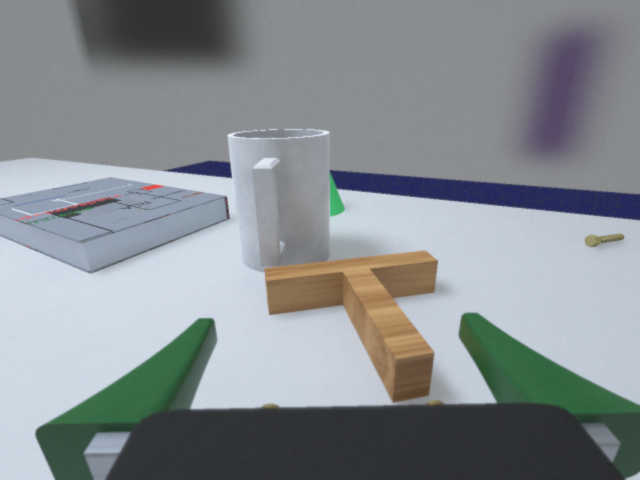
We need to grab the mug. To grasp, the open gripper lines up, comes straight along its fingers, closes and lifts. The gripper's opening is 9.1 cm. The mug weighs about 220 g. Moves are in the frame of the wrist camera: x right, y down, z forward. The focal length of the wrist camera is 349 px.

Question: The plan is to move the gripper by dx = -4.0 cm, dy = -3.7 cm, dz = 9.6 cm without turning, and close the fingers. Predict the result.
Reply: It's held firmly, and lifts cleanly.

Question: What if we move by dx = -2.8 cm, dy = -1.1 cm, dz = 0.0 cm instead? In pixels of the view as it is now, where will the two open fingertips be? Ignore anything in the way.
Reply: (141, 300) and (384, 295)

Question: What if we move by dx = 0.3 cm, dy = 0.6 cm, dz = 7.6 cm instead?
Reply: (258, 307) and (412, 304)

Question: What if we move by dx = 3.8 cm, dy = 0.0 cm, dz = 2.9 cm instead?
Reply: (318, 313) and (517, 309)

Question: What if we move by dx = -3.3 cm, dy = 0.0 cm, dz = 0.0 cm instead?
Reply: (127, 329) and (370, 324)

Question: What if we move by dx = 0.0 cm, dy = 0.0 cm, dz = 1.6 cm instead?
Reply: (227, 320) and (444, 315)

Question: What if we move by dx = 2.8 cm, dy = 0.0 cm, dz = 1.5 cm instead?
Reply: (295, 320) and (514, 316)

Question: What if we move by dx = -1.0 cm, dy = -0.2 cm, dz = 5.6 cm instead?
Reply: (229, 298) and (399, 294)

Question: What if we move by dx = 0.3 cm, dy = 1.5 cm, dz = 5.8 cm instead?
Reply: (253, 329) and (421, 326)
